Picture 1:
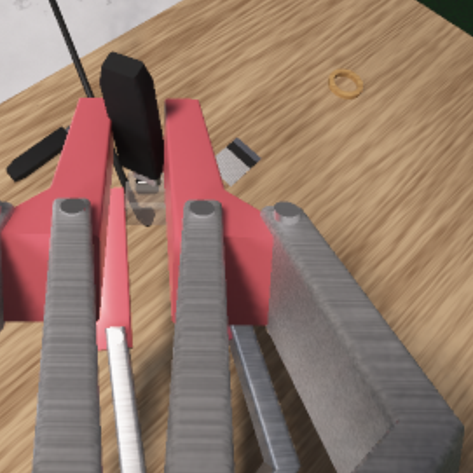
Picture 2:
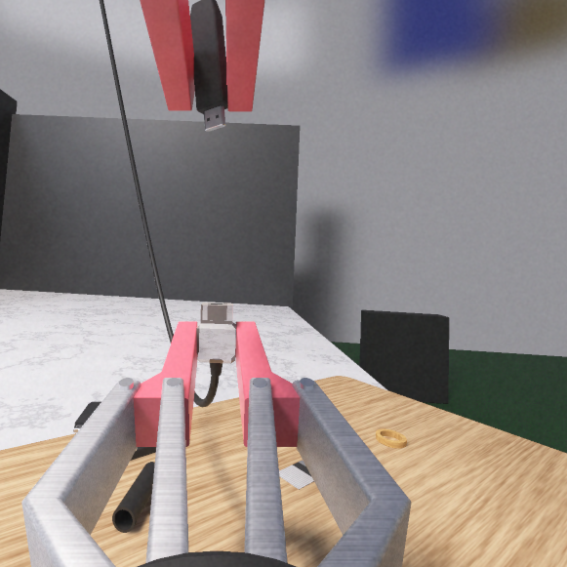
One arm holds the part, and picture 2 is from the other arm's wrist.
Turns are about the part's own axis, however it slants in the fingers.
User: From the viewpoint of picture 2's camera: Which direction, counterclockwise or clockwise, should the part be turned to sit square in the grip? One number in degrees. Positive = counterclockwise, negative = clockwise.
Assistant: -27
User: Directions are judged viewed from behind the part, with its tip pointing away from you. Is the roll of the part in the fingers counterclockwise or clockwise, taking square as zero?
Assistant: clockwise
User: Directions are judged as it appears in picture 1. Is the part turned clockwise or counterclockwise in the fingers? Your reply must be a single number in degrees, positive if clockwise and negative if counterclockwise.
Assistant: +27
